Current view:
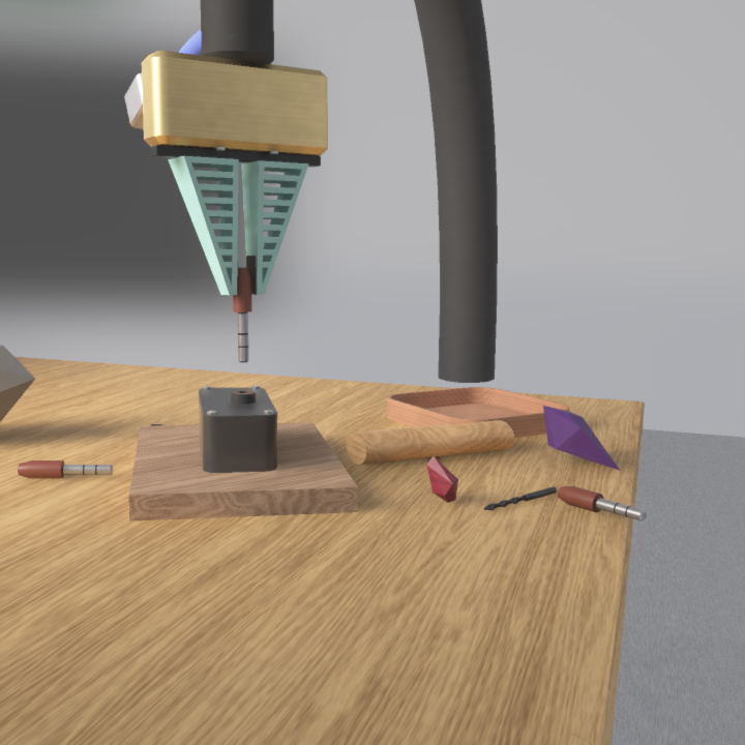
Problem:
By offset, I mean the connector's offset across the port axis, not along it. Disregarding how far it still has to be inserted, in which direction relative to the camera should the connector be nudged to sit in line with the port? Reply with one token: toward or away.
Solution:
away
